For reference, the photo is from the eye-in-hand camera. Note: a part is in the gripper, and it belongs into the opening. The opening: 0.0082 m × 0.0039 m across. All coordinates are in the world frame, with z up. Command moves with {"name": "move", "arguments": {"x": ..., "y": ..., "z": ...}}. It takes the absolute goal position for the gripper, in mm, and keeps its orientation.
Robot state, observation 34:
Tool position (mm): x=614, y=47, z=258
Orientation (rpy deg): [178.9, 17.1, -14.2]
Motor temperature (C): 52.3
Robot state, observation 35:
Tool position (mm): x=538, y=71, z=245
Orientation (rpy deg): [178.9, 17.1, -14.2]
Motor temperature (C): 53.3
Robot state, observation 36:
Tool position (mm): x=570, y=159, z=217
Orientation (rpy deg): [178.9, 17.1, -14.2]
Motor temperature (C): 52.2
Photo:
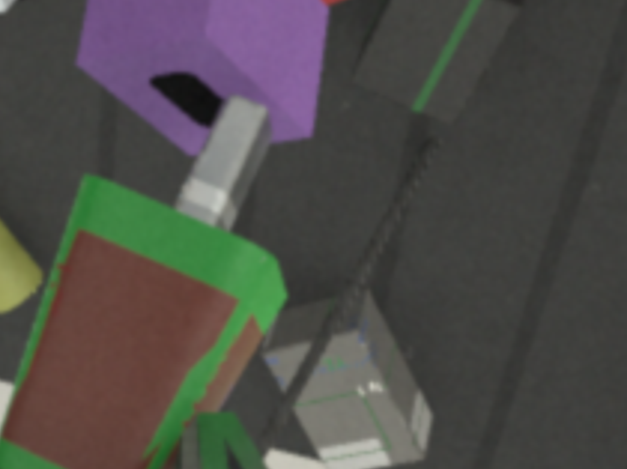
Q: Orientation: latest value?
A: [178.9, 17.1, -14.2]
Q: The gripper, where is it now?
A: x=570, y=159, z=217
